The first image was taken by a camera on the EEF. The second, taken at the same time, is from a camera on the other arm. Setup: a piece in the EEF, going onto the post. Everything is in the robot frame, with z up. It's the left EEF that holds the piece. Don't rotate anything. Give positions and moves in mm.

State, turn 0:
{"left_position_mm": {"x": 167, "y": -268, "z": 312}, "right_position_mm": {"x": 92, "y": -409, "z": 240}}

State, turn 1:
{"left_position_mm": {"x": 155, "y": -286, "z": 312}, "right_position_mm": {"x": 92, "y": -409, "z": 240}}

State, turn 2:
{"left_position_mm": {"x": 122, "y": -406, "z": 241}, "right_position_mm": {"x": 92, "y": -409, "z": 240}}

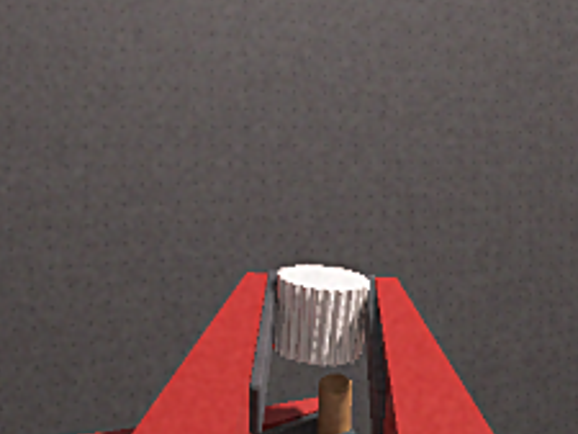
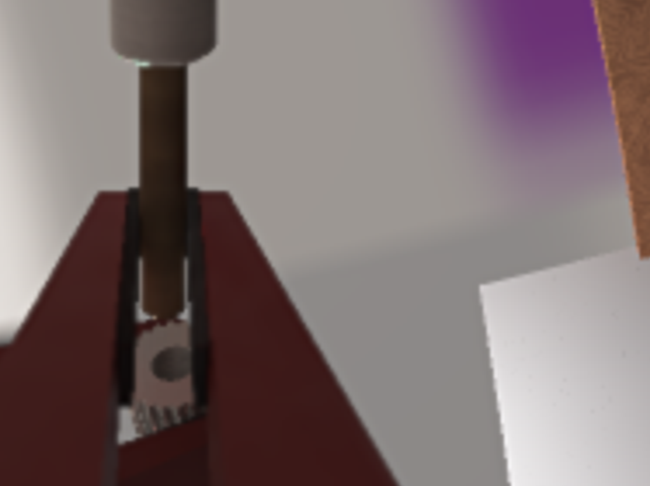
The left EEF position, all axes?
{"x": 122, "y": -406, "z": 241}
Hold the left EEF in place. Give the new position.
{"x": 122, "y": -406, "z": 241}
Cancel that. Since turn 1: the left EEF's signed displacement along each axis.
{"x": -33, "y": -120, "z": -71}
